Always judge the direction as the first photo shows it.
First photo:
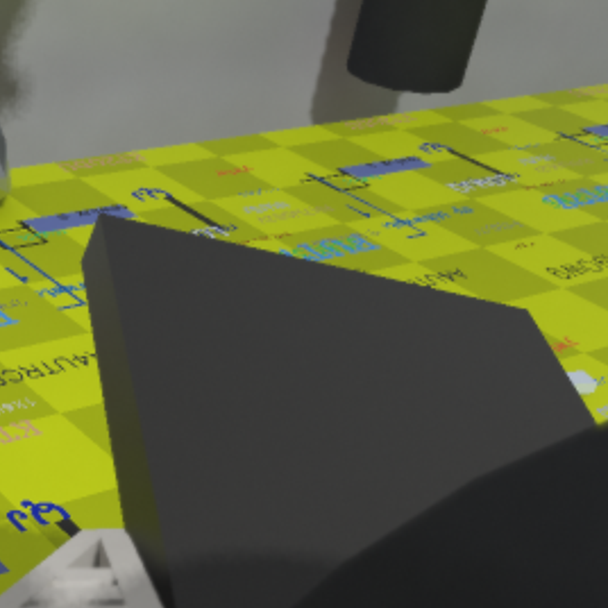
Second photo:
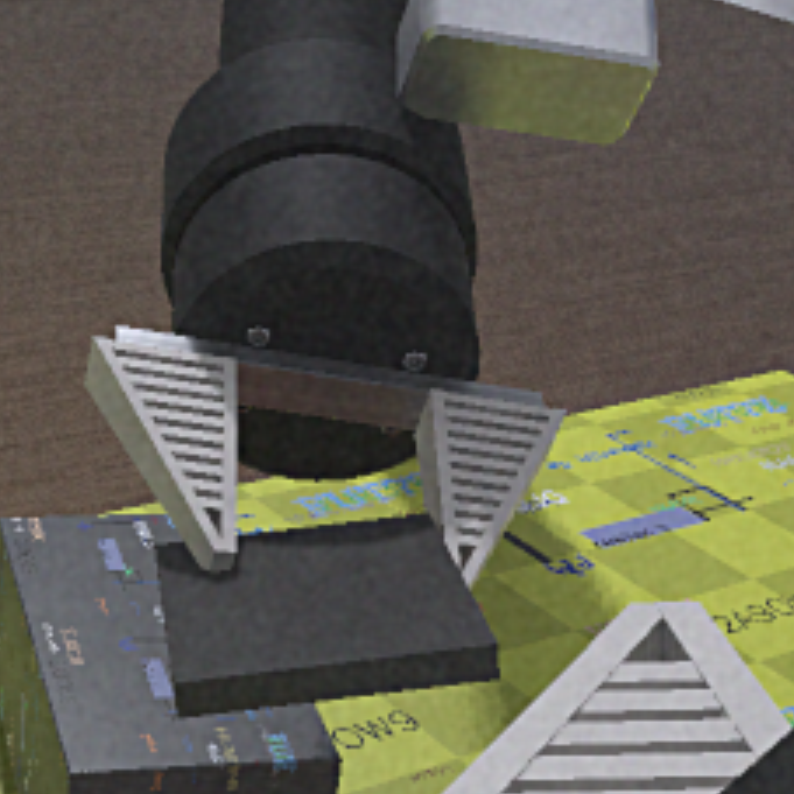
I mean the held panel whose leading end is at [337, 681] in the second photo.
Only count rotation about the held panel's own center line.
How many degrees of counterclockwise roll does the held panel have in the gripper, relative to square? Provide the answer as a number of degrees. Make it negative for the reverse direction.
-16
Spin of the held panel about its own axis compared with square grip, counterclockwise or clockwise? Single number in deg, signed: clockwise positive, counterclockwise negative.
16
